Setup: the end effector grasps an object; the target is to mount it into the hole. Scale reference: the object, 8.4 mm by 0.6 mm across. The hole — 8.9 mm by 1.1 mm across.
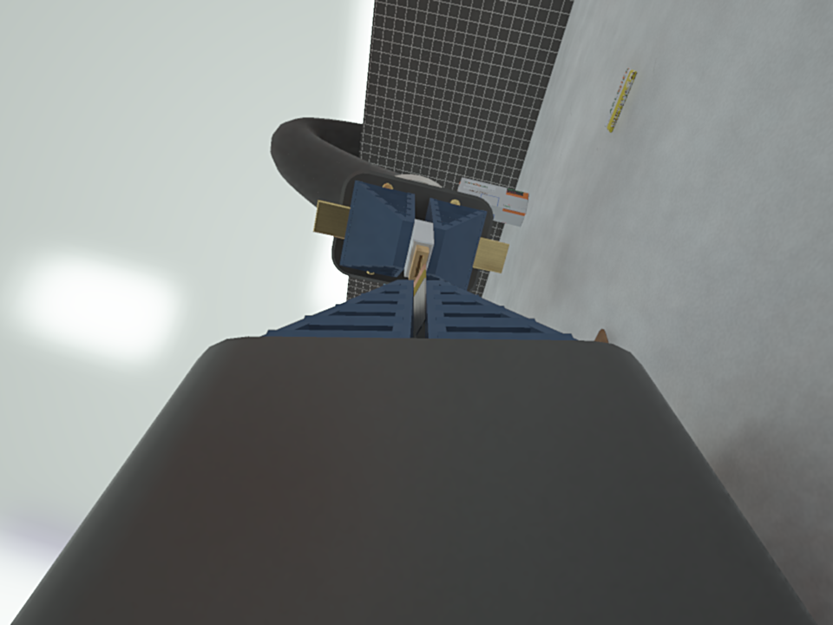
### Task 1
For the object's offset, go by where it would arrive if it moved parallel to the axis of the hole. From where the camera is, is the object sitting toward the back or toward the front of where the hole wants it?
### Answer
front

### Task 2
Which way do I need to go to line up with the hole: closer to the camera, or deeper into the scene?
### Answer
Deeper into the scene.

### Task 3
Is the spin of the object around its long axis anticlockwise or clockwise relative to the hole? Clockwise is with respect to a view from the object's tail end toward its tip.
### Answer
clockwise

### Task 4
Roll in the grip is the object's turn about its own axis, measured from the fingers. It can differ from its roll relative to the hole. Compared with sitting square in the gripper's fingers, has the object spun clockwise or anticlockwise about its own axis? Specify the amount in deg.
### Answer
clockwise, 25°

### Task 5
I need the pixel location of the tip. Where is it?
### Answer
(419,274)

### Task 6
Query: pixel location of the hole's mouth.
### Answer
(418,267)

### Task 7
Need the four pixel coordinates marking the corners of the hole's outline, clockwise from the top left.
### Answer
(419,255), (423,256), (417,278), (414,277)

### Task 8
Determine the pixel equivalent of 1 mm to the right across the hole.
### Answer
2.8

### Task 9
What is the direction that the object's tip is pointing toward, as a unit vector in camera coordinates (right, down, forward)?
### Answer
[0.01, -0.54, 0.84]

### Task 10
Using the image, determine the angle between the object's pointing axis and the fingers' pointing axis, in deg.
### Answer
0°

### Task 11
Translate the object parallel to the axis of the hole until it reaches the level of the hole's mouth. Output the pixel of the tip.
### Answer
(419,262)
